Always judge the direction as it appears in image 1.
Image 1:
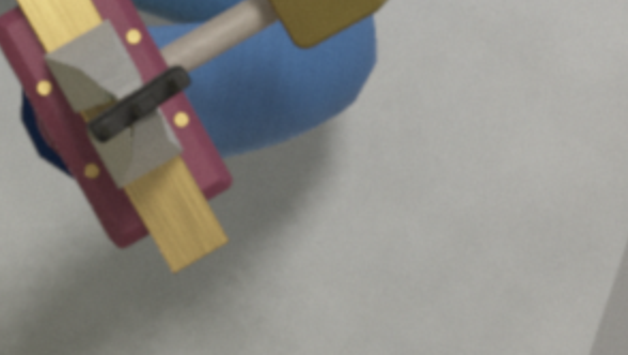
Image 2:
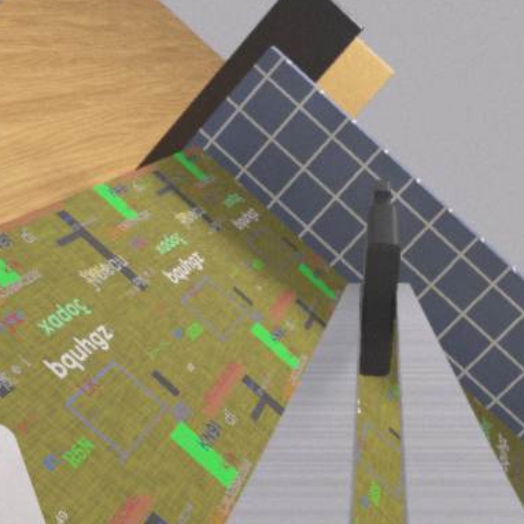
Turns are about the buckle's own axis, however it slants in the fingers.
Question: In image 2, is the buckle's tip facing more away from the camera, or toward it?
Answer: away
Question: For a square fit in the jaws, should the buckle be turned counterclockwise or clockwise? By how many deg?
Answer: 4.1° clockwise
